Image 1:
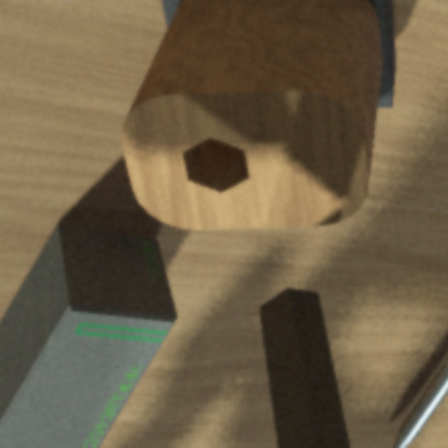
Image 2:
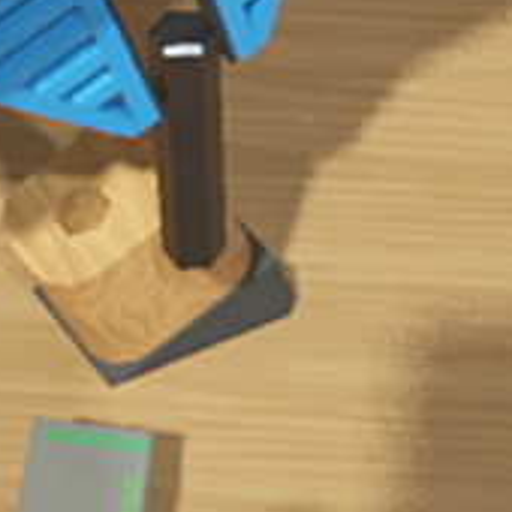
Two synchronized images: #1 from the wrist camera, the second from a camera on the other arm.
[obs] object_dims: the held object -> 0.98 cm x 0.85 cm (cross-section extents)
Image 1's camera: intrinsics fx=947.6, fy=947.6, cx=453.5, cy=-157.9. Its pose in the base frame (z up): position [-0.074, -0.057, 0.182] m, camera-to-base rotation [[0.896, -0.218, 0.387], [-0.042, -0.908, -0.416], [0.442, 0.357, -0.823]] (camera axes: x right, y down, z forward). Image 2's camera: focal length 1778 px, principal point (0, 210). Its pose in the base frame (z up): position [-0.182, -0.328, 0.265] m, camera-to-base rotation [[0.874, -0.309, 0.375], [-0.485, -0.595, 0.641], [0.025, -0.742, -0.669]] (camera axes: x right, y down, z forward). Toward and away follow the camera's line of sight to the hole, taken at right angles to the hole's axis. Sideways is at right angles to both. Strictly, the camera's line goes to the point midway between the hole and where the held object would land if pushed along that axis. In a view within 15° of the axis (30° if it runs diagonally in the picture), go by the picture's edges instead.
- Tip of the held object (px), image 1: (289, 308)
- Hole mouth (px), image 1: (216, 165)
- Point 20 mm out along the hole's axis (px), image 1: (177, 286)
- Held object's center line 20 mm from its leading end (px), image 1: (311, 438)
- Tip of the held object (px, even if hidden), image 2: (194, 251)
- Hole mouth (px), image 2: (82, 210)
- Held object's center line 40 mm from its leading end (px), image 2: (183, 53)
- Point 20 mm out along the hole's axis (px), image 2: (38, 141)
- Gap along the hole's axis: 4.6 mm
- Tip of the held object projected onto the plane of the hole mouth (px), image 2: (202, 266)
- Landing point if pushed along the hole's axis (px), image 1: (294, 281)
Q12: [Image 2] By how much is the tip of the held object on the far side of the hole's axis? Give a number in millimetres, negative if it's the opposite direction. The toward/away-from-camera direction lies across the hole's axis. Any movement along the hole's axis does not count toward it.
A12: -21.4
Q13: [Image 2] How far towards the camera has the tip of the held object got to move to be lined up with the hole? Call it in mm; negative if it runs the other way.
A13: -21.4
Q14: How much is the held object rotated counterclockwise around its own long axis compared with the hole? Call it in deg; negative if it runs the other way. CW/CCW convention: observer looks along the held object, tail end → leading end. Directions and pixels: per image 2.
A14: -2
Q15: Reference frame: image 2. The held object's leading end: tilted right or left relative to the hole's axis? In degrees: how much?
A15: Left, 17°
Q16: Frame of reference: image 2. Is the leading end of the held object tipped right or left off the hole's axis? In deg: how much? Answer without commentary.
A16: Left, 17°
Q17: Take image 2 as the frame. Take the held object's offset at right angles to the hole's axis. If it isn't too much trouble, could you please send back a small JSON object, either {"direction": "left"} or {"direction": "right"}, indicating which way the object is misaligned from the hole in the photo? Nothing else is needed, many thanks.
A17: {"direction": "right"}
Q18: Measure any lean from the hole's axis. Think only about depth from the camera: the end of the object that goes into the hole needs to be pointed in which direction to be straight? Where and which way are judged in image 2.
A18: Away from the camera
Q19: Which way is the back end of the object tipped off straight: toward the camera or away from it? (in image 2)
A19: The back end is tipped away from the camera.
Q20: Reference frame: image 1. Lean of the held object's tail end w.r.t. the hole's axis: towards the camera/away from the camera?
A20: Towards
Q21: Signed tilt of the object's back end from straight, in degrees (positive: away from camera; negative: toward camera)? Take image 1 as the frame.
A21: -5°
